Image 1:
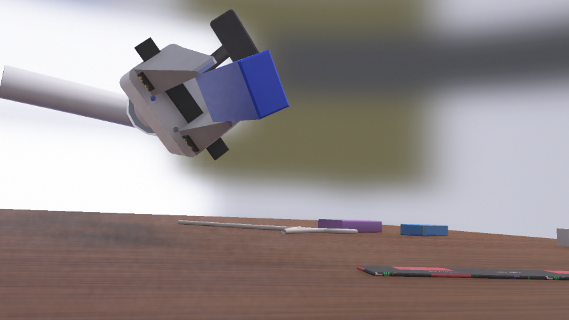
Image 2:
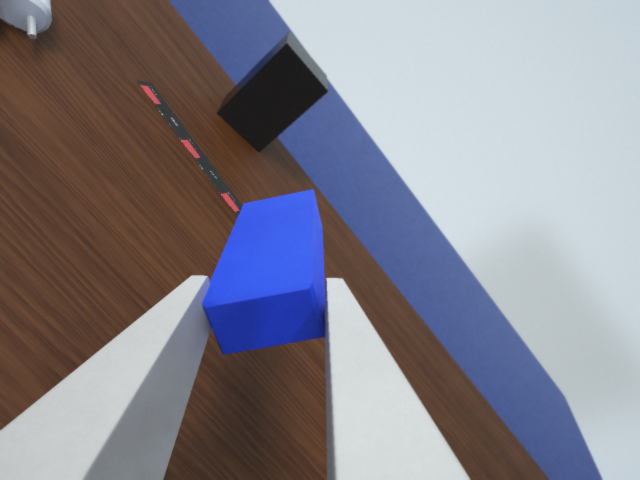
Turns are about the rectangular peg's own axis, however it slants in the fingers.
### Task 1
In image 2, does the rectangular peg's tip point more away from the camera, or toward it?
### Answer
away

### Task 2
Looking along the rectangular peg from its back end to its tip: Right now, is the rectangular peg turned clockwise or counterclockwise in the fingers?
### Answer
counterclockwise

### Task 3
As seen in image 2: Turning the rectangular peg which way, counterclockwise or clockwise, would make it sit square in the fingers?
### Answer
clockwise
